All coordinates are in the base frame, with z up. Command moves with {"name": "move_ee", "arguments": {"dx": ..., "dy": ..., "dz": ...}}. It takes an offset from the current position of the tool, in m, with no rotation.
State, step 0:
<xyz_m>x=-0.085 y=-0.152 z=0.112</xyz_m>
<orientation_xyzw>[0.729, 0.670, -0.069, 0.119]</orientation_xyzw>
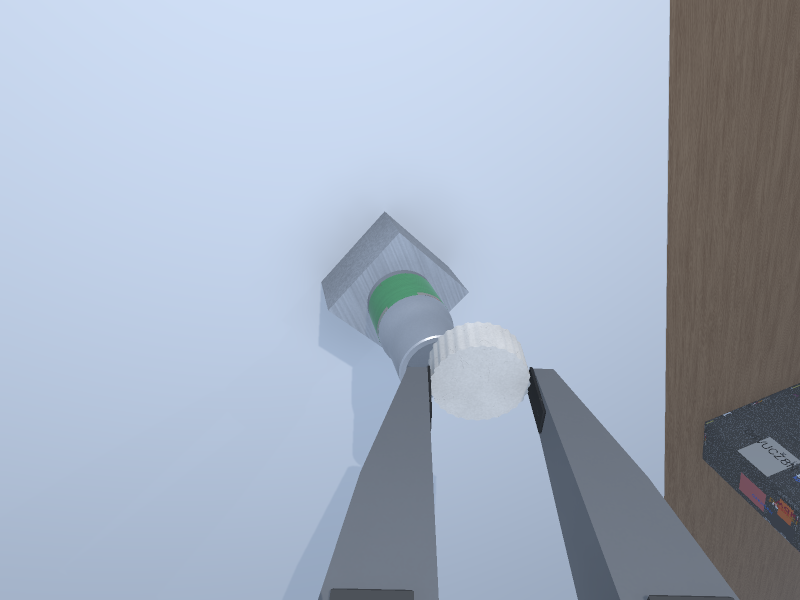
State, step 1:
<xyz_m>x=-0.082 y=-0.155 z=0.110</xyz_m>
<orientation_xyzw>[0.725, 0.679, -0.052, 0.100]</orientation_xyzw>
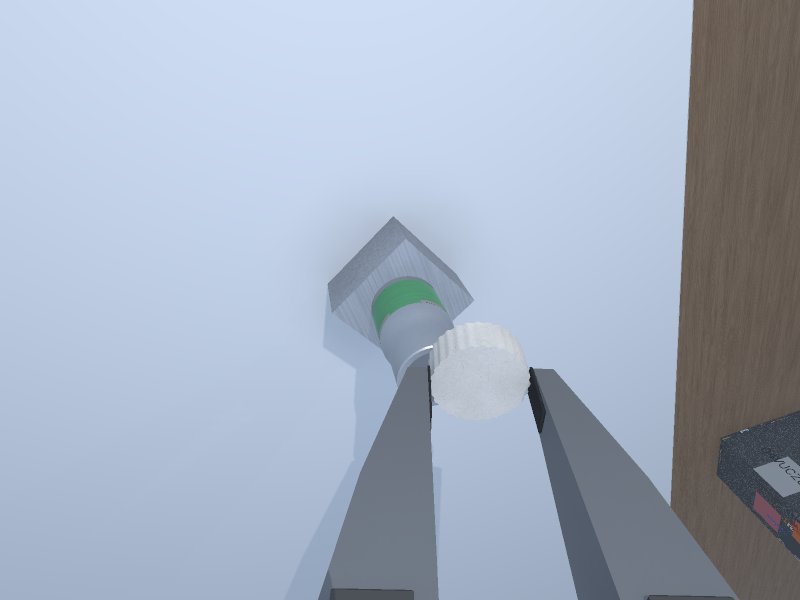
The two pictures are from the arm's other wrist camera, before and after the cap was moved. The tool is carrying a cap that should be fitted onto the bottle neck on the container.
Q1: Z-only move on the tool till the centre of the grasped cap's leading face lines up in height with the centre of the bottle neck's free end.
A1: {"name": "move_ee", "arguments": {"dx": 0.000, "dy": 0.000, "dz": -0.009}}
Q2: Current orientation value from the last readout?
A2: [0.725, 0.679, -0.052, 0.100]
